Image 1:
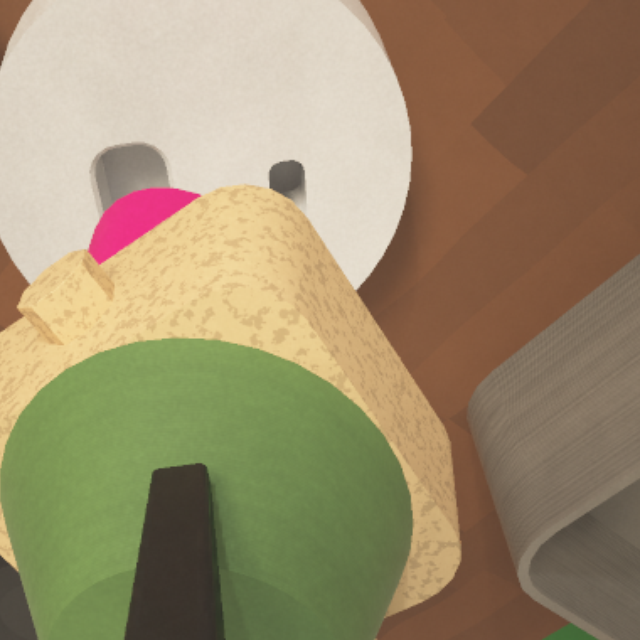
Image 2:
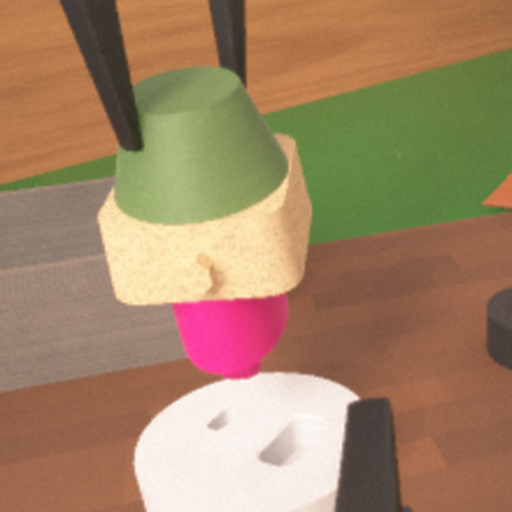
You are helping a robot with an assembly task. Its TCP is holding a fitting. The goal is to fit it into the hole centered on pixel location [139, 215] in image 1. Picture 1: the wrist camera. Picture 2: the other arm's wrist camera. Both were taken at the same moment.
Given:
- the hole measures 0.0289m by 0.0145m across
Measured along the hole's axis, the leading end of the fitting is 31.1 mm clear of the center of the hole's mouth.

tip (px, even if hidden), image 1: [220, 292]
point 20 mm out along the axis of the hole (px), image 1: [136, 267]
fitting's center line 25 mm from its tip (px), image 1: [216, 361]
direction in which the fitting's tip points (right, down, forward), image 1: [0.04, -0.62, 0.78]
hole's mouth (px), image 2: [292, 438]
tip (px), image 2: [245, 354]
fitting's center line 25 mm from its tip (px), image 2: [230, 295]
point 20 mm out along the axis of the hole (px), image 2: [285, 392]
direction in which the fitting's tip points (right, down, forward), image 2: [0.08, 0.76, 0.64]
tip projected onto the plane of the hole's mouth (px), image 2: [257, 427]
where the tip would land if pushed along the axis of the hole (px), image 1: [215, 207]

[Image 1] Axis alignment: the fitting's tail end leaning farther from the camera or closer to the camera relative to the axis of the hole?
closer

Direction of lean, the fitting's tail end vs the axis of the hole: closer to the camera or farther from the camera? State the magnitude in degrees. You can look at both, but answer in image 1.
7 degrees closer

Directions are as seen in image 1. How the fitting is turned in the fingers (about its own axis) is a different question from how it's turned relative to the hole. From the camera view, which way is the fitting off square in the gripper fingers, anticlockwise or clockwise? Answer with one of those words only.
anticlockwise

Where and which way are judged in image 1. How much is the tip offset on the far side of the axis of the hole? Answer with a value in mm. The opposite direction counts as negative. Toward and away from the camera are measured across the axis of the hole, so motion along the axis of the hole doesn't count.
-2

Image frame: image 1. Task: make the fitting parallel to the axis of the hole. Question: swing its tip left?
yes

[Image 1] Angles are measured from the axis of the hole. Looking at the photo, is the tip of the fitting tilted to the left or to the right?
To the right.

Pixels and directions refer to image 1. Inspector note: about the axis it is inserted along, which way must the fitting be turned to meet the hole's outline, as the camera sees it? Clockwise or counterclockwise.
clockwise

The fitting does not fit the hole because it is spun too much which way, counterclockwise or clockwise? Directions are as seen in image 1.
counterclockwise

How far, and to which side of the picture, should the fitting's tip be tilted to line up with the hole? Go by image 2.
3° to the left

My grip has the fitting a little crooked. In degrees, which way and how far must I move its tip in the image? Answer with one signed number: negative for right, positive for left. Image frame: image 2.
3°
